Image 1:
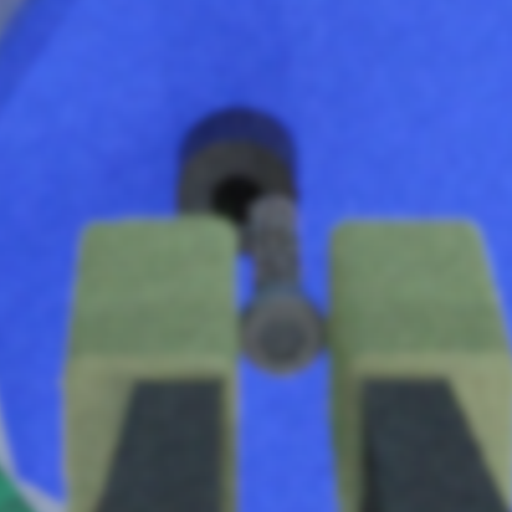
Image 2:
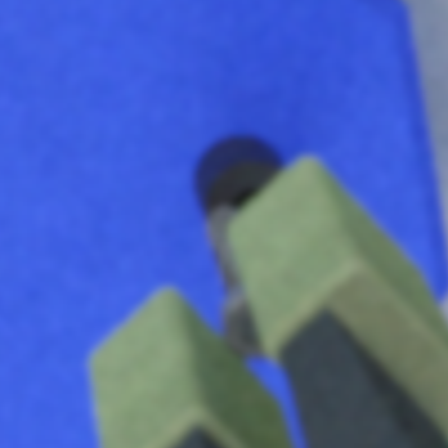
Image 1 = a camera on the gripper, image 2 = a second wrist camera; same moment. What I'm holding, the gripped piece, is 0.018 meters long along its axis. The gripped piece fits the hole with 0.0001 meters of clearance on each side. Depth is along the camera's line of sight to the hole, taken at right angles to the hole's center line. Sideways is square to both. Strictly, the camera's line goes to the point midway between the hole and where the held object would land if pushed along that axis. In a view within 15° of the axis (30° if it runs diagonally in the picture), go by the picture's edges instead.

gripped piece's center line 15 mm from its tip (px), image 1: x=280, y=318
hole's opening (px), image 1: x=237, y=200
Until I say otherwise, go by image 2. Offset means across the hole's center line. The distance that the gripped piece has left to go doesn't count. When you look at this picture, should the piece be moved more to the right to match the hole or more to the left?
right
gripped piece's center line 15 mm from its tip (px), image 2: x=251, y=310
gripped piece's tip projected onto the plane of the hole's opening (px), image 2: x=223, y=222
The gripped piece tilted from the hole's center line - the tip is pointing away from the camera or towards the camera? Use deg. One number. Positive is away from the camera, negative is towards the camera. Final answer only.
-1
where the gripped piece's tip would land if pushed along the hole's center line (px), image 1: x=273, y=213
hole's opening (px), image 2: x=252, y=211
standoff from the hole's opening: 0.11 cm
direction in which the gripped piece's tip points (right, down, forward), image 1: [-0.03, -0.35, 0.94]
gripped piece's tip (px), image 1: x=273, y=220
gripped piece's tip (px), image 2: x=225, y=227
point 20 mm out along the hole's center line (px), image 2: x=296, y=315
